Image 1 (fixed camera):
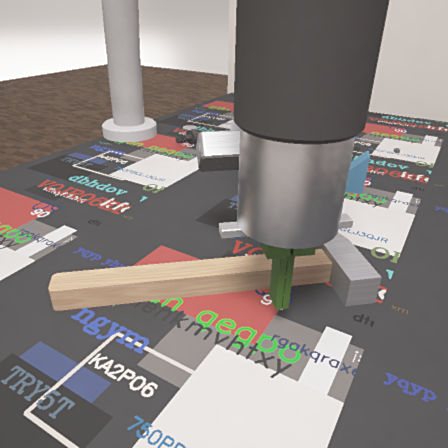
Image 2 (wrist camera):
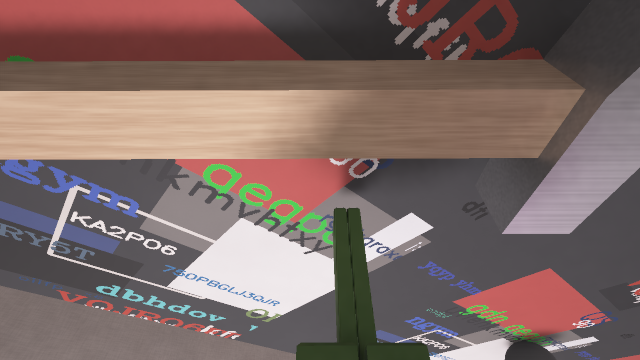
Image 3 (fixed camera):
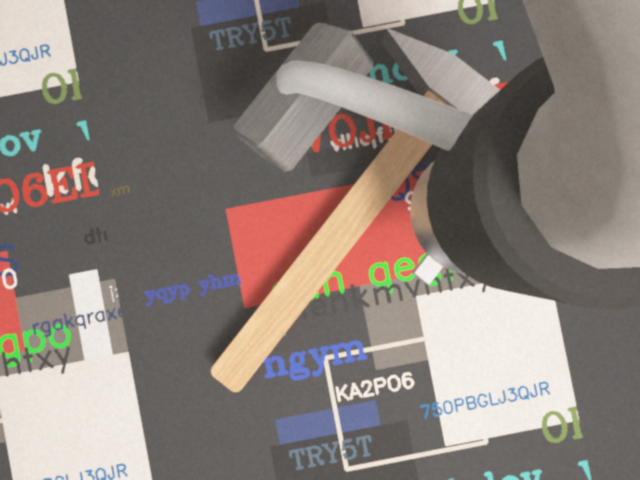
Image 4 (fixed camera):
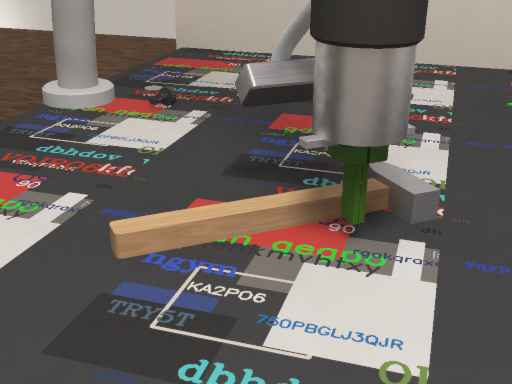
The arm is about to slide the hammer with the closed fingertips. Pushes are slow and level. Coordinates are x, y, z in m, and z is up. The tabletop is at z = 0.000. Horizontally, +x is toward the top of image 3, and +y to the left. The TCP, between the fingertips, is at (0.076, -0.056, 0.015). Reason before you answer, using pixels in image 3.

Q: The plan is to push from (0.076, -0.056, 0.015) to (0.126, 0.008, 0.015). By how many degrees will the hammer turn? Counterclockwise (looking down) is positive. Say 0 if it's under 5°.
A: Center of mass: (440, 111)
Path: (444, 219) to (342, 139)
Looking along the push, its line passes 0.053 m left of the center of mass.
Pushing on the left turns it clockwise.
Answer: -39
